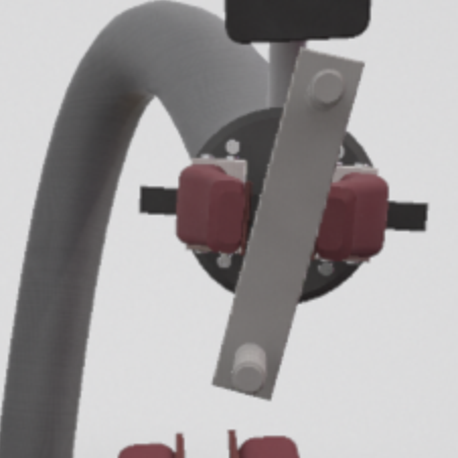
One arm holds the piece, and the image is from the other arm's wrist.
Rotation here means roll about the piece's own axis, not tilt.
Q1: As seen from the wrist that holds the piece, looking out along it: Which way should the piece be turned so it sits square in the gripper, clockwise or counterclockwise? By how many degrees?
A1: clockwise, 10°
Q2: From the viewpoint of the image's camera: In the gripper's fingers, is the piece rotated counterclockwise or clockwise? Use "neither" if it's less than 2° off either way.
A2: clockwise
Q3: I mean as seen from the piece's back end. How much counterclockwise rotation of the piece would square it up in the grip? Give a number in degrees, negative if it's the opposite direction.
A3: -10
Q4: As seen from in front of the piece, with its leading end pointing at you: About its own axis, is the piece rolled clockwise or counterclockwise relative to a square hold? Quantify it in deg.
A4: clockwise, 10°
